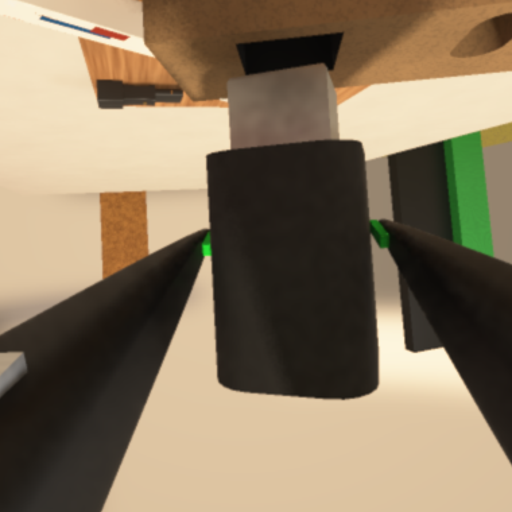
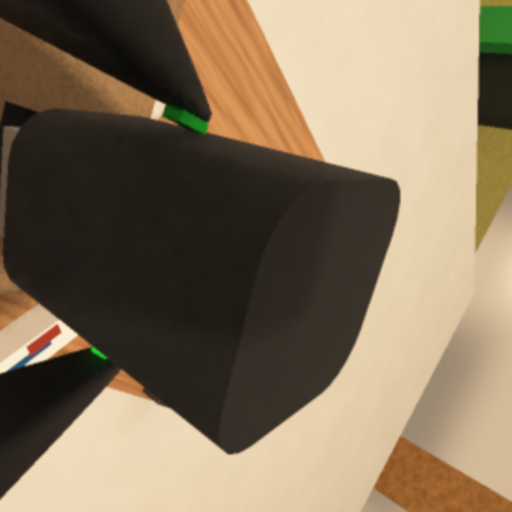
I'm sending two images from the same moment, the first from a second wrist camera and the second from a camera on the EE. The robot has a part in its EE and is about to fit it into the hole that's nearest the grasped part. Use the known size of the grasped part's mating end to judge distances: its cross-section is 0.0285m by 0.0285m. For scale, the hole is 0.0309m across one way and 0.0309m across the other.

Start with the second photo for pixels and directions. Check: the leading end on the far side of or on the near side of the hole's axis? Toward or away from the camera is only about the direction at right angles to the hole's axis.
Near side
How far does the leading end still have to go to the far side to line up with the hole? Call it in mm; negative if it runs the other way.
+2.6
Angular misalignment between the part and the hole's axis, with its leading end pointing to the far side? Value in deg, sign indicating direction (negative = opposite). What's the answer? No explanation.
-1.4
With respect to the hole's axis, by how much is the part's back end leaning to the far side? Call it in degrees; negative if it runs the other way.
+1.4
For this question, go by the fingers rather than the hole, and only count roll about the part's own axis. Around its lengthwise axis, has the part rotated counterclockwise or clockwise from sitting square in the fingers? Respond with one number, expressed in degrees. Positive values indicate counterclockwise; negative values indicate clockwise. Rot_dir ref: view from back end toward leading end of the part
+11.5
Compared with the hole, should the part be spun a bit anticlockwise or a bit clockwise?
clockwise
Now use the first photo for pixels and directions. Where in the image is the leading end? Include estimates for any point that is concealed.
[285, 84]
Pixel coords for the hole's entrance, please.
[289, 58]
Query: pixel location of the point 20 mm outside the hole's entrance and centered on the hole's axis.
[293, 119]
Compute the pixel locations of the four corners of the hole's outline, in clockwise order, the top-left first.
[235, 43], [344, 31], [333, 70], [246, 79]
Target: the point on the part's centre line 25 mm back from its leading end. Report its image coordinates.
[290, 163]
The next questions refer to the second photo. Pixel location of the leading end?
[46, 179]
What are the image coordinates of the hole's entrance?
[40, 168]
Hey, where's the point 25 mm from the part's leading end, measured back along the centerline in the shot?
[100, 205]
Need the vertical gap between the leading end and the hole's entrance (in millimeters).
9.2 mm
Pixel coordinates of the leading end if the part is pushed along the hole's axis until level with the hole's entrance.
[30, 172]
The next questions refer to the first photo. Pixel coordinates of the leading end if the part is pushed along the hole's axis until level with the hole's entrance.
[283, 55]
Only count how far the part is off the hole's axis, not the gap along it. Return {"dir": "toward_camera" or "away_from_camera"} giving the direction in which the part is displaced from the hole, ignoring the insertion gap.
{"dir": "toward_camera"}
